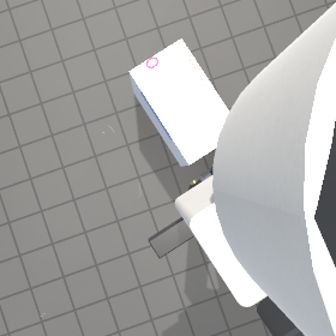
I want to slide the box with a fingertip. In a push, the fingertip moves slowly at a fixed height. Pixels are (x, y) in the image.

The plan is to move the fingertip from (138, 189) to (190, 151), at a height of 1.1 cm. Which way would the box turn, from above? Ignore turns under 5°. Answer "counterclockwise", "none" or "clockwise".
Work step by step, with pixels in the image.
In the image, it goes mostly right.
The center of mass is at (181, 110). Projected to the push's height, it's at (179, 114).
The push's line passes below the center of mass.
Pushing right, below the center of mass, turns it counterclockwise.
Answer: counterclockwise
